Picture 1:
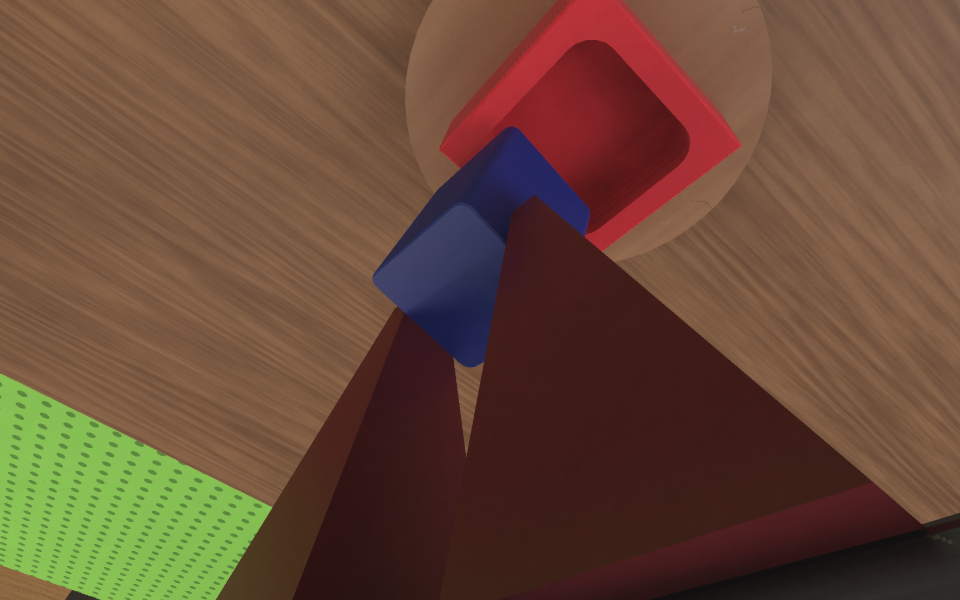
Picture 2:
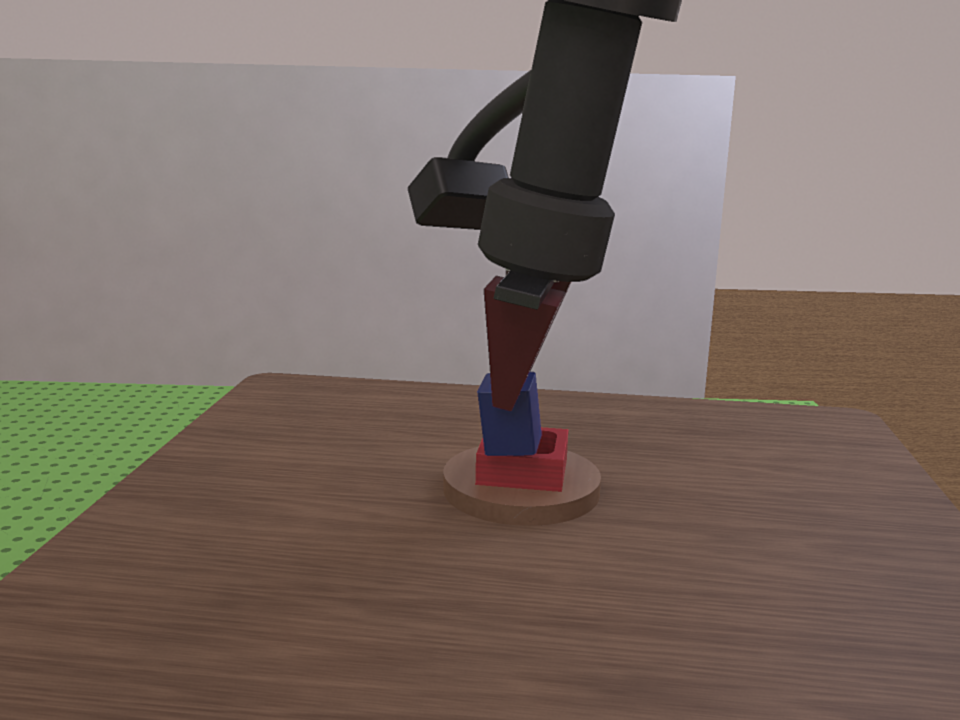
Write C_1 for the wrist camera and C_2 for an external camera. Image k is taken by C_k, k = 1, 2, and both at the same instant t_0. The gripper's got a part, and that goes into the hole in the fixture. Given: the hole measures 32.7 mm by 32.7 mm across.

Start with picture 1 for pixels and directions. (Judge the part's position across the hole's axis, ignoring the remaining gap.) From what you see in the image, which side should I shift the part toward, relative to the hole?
The right
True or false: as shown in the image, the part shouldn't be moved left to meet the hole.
True
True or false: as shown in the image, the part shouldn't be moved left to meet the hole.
True
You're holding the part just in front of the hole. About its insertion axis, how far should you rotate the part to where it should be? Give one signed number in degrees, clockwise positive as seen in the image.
-3°
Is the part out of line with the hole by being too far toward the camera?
No
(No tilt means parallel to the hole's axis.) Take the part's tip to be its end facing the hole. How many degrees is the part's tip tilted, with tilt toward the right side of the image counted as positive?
8°
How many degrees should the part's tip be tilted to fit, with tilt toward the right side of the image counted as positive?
-8°
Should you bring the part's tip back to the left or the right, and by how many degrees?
The left, 8°
